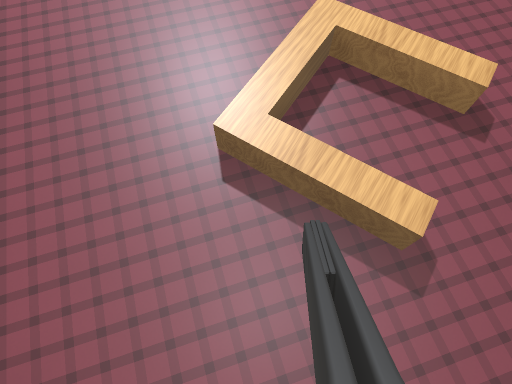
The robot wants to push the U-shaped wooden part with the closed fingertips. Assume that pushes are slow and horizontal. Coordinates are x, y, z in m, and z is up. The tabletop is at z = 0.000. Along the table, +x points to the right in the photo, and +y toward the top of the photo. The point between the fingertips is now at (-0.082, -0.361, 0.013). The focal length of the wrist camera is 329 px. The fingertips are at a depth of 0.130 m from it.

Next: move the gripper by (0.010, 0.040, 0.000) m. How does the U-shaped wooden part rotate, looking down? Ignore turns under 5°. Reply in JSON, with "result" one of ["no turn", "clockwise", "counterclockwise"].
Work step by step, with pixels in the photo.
The push goes from (313, 234) to (328, 147).
In the photo, it goes mostly up.
The center of mass is at (337, 97). Projected to the push's height, it's at (338, 93).
The push's line passes through the center of mass.
Pushing up, through the center of mass, slides it with almost no turn.
Answer: {"result": "no turn"}
